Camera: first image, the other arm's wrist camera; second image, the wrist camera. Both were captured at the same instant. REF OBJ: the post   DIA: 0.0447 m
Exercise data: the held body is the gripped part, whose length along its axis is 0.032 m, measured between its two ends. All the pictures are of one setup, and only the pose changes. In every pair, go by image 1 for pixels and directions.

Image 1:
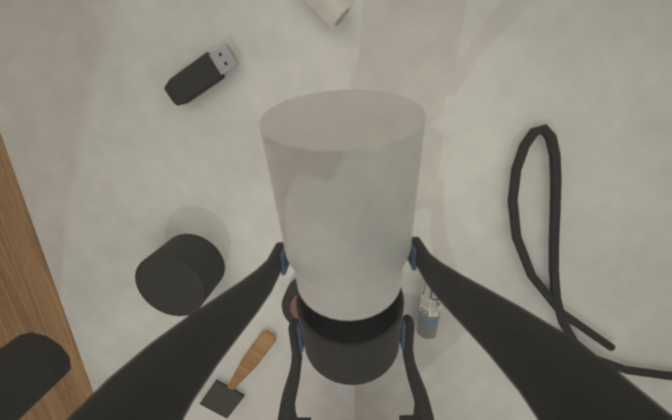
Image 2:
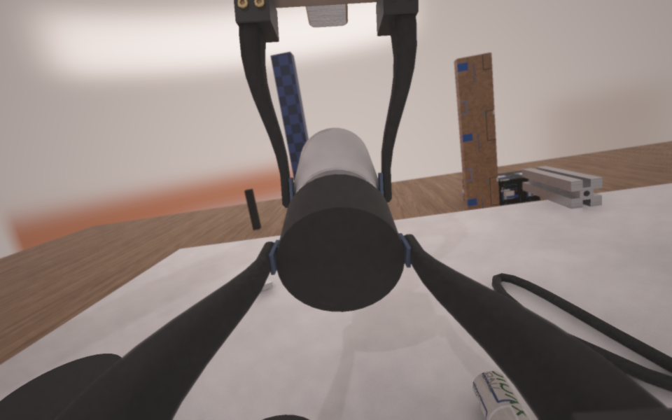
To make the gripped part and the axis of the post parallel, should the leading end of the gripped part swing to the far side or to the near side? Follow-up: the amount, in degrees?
0.0°
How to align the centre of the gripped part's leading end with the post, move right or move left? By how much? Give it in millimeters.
0.0 mm
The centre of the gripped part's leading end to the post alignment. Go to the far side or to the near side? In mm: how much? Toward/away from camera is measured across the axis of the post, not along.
0.0 mm
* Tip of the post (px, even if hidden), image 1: (348, 276)

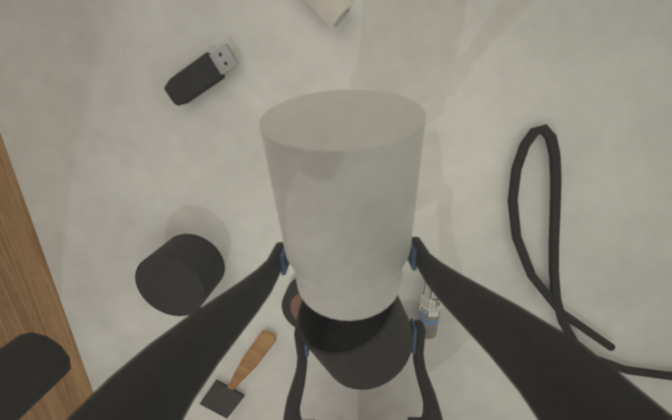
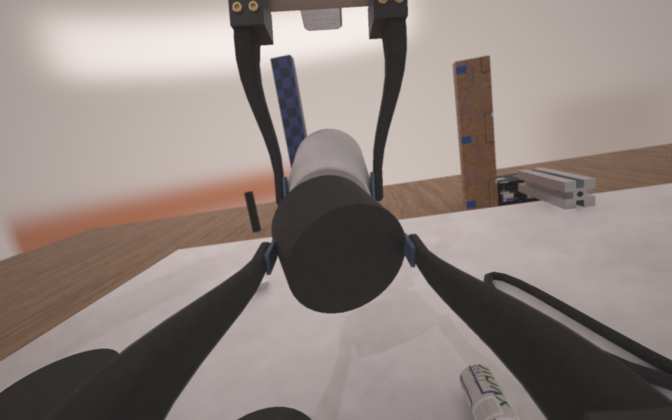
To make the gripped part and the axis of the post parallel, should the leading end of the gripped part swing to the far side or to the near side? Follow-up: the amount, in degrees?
Near side, 0.3°
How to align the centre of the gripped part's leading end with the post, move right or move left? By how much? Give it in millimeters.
Right, 2.7 mm
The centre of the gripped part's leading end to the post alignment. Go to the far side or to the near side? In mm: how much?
Far side, 0.5 mm
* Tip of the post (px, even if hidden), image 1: (348, 276)
